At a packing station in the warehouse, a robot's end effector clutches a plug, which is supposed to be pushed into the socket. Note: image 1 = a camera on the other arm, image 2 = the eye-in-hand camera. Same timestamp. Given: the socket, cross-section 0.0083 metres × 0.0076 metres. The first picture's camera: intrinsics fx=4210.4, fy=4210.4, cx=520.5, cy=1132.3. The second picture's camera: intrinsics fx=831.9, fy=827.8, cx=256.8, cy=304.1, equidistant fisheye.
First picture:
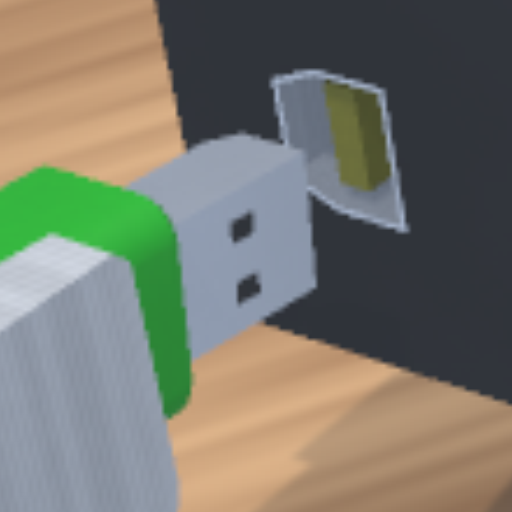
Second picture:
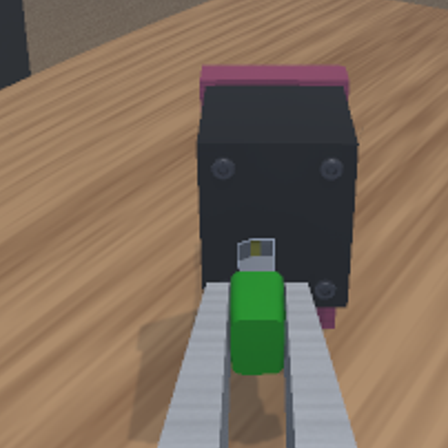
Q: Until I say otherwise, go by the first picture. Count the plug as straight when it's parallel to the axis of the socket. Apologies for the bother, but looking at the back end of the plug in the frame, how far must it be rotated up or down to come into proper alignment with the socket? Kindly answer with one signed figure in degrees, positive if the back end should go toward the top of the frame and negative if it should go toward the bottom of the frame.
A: -5°
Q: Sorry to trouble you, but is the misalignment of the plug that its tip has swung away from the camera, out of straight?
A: Yes
